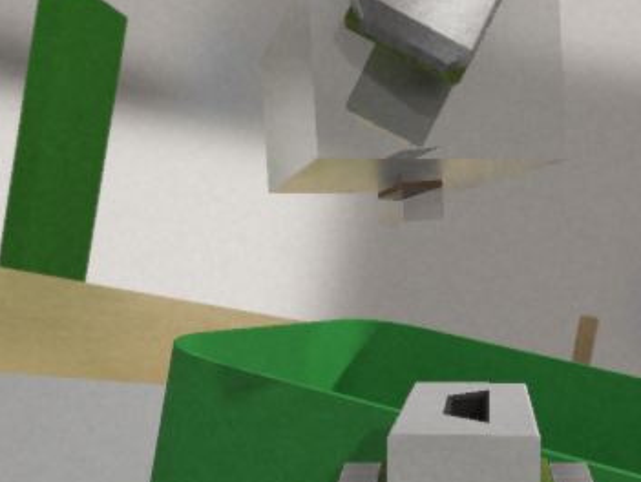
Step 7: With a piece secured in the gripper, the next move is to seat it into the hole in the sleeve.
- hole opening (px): [467, 404]
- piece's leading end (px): [406, 224]
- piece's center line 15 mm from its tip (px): [400, 118]
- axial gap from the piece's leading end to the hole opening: 25.6 mm
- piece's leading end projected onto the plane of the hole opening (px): [406, 402]
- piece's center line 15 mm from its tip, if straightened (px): [406, 117]
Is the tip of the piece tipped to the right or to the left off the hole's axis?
right
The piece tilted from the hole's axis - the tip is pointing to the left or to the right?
right
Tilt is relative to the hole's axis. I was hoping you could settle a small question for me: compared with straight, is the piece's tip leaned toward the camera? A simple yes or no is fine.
Yes
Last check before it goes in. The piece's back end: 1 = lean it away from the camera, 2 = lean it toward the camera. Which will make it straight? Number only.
2
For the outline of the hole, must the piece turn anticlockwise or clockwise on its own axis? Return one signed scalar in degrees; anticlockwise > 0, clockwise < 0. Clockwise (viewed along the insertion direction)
-25.0
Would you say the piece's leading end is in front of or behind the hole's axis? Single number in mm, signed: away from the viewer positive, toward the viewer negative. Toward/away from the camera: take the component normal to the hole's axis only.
1.3
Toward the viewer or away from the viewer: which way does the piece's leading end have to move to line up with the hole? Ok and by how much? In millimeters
1.3 mm toward
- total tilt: 3.9°
